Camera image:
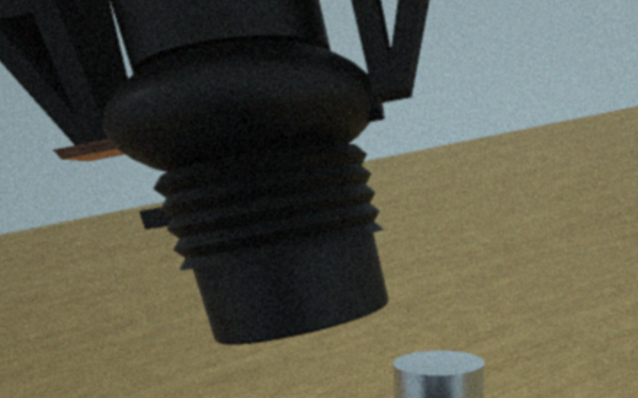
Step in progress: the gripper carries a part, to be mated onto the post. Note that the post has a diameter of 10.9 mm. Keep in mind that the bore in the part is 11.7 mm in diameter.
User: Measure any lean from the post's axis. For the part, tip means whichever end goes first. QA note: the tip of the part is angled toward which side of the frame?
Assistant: Right

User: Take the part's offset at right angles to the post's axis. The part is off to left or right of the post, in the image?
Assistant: Left
